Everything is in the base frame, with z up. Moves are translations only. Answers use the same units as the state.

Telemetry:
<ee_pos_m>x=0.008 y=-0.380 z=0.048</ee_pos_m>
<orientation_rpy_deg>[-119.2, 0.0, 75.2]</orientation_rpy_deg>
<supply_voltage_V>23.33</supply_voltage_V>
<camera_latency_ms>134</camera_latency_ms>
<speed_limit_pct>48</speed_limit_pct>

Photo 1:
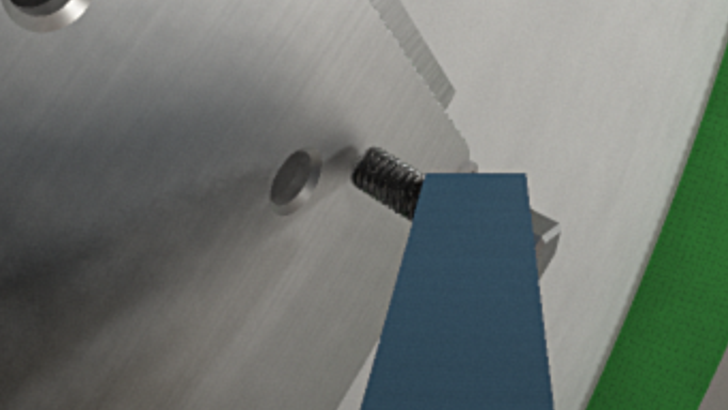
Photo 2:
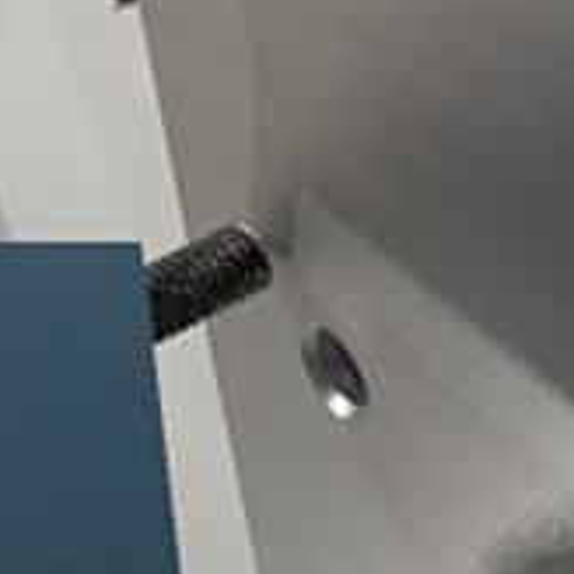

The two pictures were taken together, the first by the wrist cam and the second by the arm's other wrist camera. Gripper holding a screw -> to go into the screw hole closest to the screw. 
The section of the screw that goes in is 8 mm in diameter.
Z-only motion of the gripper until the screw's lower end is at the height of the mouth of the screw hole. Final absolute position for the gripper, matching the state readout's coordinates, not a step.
x=0.008 y=-0.380 z=0.046
